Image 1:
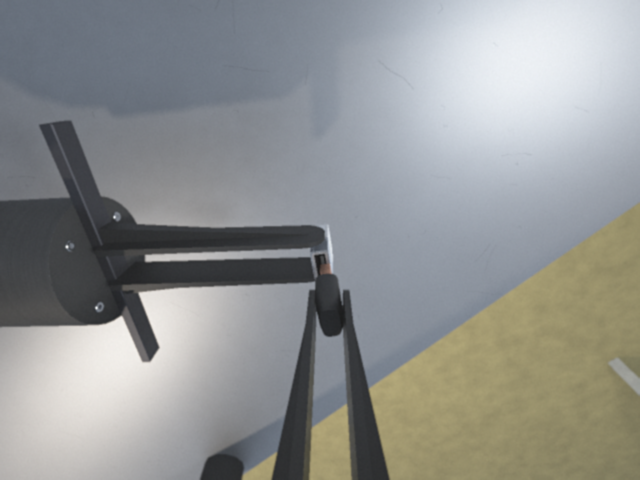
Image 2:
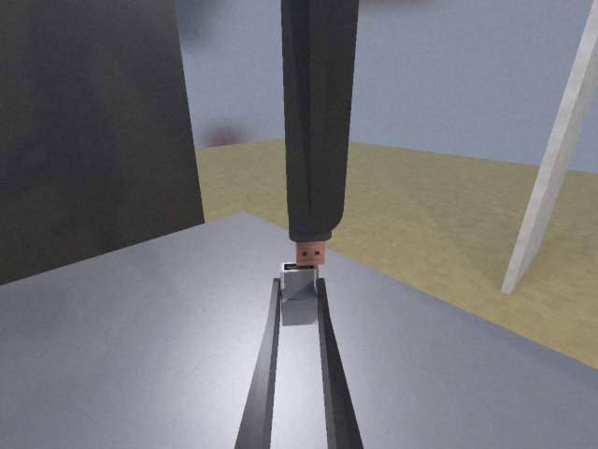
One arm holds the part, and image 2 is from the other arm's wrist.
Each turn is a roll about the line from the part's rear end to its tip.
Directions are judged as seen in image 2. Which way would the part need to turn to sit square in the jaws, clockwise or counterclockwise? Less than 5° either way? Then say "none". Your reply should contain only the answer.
Clockwise

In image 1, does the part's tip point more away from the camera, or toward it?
Away

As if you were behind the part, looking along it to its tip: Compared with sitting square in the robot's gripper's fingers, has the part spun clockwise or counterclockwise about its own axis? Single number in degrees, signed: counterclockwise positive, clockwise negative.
8.3
